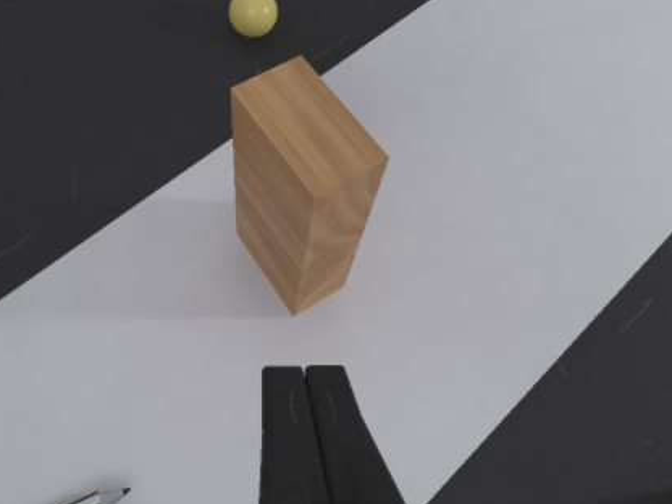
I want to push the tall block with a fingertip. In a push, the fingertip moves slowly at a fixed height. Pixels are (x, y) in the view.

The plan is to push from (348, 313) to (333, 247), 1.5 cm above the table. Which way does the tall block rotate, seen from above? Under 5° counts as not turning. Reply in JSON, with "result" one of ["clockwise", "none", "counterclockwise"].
{"result": "counterclockwise"}
